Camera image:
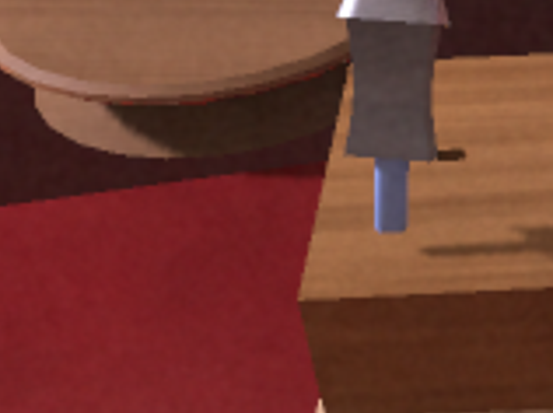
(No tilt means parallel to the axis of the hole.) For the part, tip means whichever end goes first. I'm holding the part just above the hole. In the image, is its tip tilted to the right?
No
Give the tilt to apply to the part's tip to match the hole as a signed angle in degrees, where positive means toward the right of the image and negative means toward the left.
+11°
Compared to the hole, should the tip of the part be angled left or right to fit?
Right.
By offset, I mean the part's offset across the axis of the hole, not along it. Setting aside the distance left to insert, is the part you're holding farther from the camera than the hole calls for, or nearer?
Nearer
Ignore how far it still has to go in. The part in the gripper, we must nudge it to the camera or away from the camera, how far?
Away from the camera, 21.1 mm.
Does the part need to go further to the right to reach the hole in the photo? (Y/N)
Y
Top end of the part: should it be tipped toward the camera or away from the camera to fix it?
toward
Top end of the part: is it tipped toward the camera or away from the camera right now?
away
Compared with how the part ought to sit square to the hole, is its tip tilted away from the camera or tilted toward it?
Toward it
